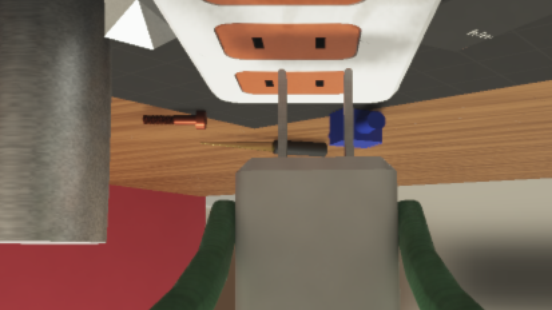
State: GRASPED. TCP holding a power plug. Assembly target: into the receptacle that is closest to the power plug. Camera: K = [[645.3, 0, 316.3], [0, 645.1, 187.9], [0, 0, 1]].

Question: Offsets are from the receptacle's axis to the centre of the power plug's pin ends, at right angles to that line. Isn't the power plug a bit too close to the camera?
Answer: Yes

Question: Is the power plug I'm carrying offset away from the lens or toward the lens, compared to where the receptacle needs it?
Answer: It's offset toward the lens.

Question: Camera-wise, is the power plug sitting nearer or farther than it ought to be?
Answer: nearer

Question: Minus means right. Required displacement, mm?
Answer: 5.1 mm

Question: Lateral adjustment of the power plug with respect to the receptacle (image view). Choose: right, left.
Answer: Left

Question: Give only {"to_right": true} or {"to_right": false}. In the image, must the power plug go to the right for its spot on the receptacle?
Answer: {"to_right": false}
